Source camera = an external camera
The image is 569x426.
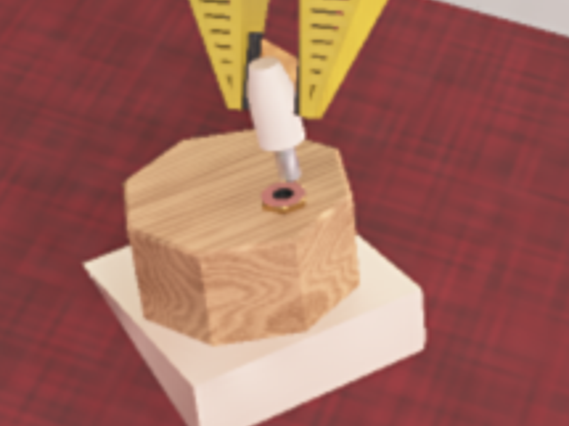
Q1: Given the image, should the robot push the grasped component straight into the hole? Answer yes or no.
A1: No. Tilt the grasped component's rear end 5.7° right and 4.5° closer to the camera, pivoting on its tip. Shift the grasped component 0.0023 m left and 0.0009 m farther from the camera. Then slide it straight in.
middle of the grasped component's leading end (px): (290, 179)
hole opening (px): (283, 194)
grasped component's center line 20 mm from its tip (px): (274, 107)
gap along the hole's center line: 0.0047 m
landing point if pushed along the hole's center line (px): (292, 195)
